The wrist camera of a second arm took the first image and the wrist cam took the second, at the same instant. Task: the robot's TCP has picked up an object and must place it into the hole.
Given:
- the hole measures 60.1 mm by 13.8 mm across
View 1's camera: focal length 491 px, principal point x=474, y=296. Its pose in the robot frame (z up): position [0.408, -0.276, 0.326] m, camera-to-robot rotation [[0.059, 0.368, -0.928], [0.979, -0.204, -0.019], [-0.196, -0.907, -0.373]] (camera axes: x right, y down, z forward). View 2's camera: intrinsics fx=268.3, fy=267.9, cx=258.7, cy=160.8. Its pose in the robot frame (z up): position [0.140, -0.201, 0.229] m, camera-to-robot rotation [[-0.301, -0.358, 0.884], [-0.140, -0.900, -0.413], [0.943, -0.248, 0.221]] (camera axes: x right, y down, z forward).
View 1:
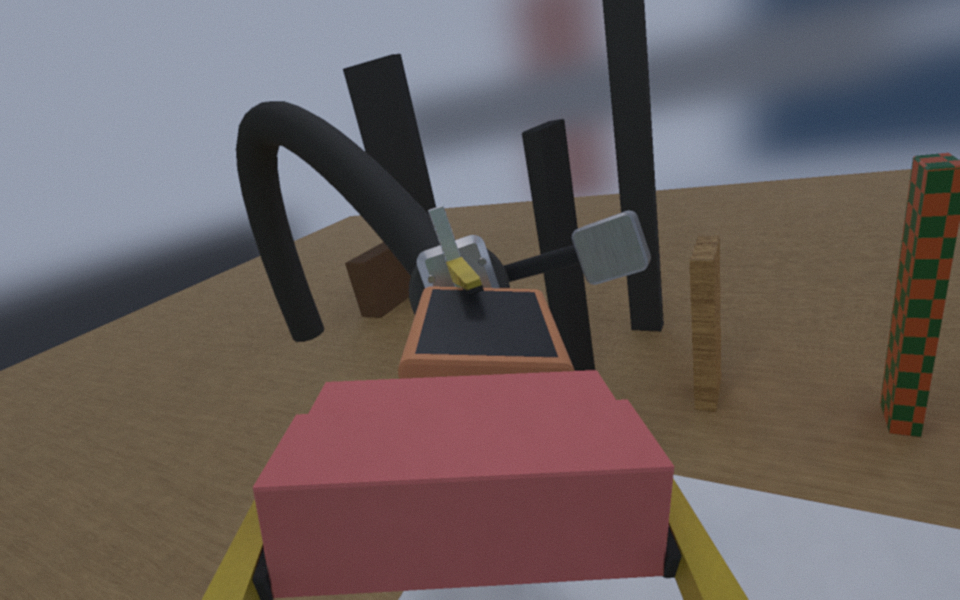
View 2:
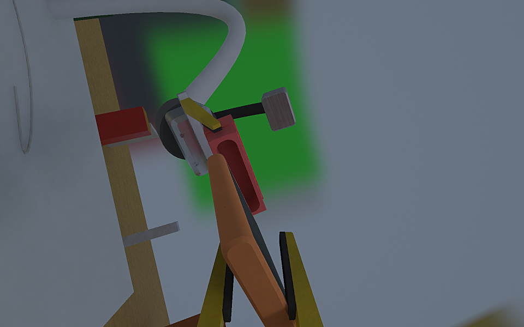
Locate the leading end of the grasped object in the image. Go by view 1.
x=486, y=376
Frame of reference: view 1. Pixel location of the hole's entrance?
x=463, y=411
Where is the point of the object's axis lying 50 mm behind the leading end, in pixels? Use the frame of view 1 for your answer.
x=484, y=319
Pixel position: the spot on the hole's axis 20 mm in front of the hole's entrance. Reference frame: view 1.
x=462, y=376
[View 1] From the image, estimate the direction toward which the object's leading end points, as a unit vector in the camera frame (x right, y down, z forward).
[0.00, 0.32, -0.95]
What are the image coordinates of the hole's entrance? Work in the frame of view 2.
x=239, y=178
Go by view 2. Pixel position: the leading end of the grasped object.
x=233, y=195
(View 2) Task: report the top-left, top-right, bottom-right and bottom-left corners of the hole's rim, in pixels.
x=214, y=144, x=234, y=137, x=261, y=208, x=244, y=215
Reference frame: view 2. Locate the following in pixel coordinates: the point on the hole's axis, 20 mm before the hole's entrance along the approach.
x=244, y=192
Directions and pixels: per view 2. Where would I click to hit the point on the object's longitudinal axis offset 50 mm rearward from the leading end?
x=251, y=250
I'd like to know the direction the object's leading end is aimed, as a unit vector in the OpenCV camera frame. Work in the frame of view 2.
[-0.23, -0.33, 0.92]
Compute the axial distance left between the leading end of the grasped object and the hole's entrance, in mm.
31.1 mm
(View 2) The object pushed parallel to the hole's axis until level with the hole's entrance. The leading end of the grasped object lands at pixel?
x=227, y=173
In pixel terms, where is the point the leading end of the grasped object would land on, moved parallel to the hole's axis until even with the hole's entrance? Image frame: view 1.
x=494, y=430
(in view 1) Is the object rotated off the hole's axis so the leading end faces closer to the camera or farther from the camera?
farther
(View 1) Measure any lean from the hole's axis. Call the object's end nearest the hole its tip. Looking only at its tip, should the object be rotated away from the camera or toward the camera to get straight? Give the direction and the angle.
Toward the camera, 2°
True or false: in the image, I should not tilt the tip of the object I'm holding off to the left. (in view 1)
True
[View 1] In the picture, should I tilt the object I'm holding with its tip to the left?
No
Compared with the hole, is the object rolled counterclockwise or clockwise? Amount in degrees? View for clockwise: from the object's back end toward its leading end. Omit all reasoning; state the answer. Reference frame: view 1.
counterclockwise, 3 degrees
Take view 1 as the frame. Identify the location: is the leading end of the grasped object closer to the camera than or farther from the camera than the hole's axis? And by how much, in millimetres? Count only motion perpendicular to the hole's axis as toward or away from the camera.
farther, 6.3 mm
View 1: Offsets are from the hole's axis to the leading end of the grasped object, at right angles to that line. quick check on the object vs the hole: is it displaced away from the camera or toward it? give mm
away from the camera, 6.3 mm
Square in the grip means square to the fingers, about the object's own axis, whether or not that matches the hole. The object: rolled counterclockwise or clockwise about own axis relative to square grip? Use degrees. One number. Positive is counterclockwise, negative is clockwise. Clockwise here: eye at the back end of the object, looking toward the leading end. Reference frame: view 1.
21
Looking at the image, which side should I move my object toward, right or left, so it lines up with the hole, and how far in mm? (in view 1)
Left, 7.2 mm
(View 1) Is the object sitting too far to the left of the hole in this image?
No
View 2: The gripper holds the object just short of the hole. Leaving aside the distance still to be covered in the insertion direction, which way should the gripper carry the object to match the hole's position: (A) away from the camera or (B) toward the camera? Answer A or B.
A
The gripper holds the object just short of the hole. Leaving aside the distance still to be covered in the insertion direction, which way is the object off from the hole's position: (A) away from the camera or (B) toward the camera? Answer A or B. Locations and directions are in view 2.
B
